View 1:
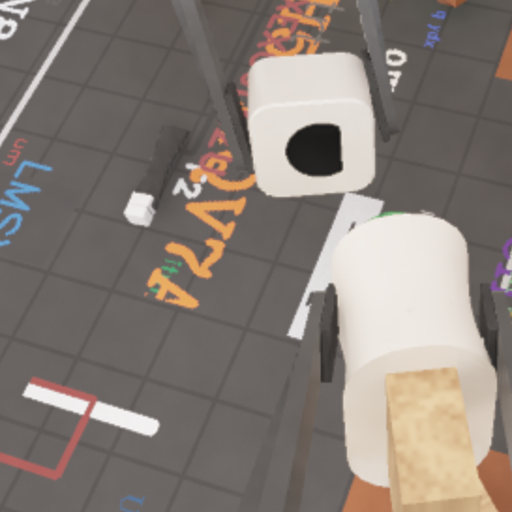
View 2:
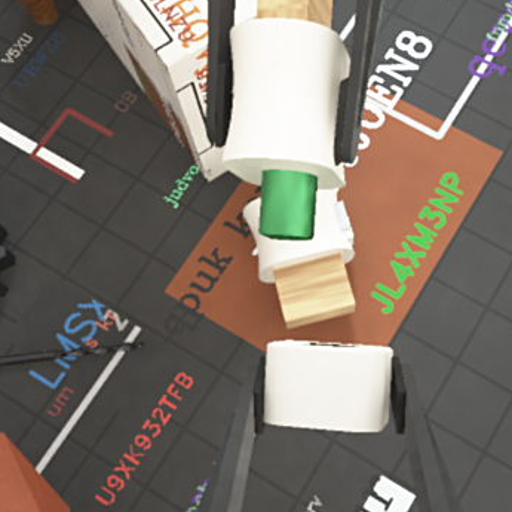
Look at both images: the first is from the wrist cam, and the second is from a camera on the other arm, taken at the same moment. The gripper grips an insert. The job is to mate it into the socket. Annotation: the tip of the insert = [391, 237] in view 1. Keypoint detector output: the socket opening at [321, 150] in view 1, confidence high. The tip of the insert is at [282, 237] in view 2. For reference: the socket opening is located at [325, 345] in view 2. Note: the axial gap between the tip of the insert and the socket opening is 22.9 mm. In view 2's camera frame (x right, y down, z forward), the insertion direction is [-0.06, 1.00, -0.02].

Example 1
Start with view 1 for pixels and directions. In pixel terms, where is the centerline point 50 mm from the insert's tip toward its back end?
[427, 468]

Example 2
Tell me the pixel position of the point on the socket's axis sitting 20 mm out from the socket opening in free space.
[327, 219]

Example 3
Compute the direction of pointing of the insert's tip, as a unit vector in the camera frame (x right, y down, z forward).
[-0.14, -0.68, 0.72]

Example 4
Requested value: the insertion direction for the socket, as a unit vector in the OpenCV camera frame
[-0.14, -0.68, 0.72]

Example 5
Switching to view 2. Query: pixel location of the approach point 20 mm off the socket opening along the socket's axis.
[331, 251]

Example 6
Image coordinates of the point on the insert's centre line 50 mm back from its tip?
[296, 14]

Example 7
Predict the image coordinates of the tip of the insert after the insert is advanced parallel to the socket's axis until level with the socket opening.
[275, 340]

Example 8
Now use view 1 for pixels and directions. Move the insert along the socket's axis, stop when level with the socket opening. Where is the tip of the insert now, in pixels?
[379, 159]

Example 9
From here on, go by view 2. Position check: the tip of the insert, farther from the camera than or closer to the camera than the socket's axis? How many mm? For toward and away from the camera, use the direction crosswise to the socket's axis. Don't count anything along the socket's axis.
farther, 6 mm

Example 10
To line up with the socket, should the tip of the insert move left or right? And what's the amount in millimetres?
right, 11 mm

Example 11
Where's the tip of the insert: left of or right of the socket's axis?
left
